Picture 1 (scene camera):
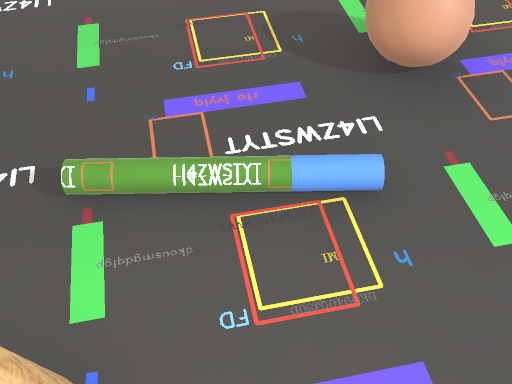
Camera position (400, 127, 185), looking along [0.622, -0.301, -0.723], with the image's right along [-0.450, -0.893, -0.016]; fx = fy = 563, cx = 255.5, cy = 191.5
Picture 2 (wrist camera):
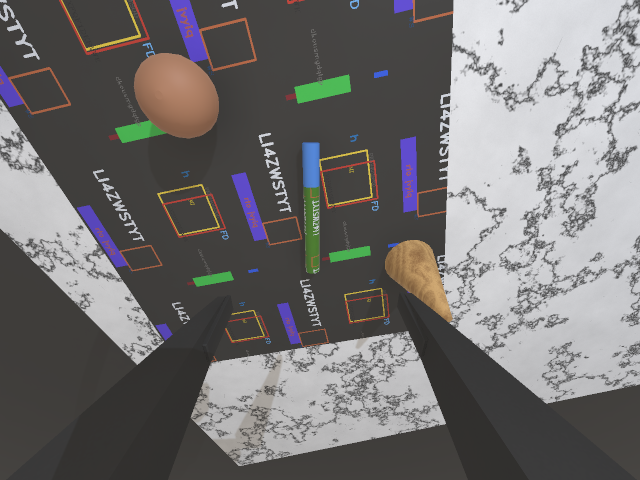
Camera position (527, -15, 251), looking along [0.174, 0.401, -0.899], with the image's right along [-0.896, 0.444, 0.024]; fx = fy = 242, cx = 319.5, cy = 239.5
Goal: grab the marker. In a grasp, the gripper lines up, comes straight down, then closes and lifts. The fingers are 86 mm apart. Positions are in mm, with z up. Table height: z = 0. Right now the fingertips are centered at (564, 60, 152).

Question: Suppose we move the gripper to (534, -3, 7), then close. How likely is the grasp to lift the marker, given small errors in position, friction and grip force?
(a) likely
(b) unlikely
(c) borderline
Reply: c

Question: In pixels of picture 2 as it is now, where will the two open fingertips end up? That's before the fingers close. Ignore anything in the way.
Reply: (266, 139) and (358, 138)

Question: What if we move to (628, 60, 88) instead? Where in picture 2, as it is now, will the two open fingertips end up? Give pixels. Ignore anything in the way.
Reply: (189, 278) and (297, 276)

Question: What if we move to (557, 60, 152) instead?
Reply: (243, 297) and (410, 294)

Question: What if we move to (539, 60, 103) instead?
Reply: (284, 240) and (409, 239)

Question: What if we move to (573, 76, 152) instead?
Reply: (236, 329) and (391, 326)

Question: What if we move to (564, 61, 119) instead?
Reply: (249, 269) and (382, 268)

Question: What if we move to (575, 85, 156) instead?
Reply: (241, 347) and (396, 343)

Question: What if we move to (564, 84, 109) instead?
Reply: (270, 285) and (389, 283)

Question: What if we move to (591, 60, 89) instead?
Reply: (227, 260) and (339, 258)
